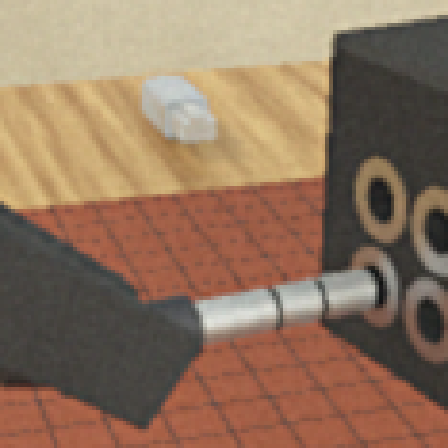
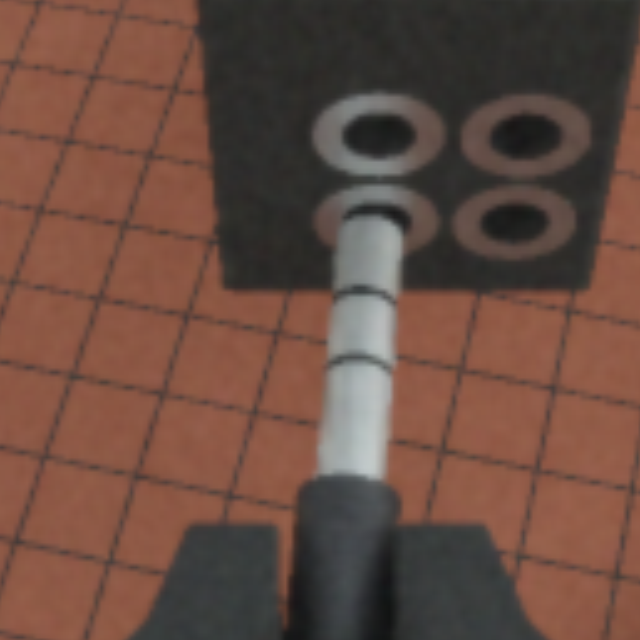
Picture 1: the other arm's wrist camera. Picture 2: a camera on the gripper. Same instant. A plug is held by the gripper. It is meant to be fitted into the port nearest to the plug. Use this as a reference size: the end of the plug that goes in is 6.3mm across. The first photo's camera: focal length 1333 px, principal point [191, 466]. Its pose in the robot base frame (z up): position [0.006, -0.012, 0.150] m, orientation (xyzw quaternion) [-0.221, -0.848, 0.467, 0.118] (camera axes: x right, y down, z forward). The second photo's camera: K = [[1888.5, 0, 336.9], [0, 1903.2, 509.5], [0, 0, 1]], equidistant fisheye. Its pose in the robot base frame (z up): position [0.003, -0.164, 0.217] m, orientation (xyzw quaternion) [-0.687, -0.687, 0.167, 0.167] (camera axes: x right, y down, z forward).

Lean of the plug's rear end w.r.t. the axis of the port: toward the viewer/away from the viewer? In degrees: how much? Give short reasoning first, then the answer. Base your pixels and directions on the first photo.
Tip at [370, 288]
20 mm back along its center line: [252, 313]
If it were straight, that would be at [257, 316]
The difference has a component of 4.3 px away from the viewer
At about 3.27 px/mm, that's 4.3 / 3.27 = 1.3 mm
Its rear end leans asin(1.3 / 20) = 4° that way, so its tip points toward the viewer
Answer: Away, 4°
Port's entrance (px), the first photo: [374, 286]
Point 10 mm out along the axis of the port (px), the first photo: [318, 300]
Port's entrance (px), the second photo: [376, 222]
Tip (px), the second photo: [370, 228]
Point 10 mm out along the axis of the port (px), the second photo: [377, 307]
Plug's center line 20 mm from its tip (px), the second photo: [356, 403]
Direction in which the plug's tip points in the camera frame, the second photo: [0.07, -0.89, 0.46]
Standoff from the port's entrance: 0.3 mm
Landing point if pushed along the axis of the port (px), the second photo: [370, 225]
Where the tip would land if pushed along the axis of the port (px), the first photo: [371, 287]
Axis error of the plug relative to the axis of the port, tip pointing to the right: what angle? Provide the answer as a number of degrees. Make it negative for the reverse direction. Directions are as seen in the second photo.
4
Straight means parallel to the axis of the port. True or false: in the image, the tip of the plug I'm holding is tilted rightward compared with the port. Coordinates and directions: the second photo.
True
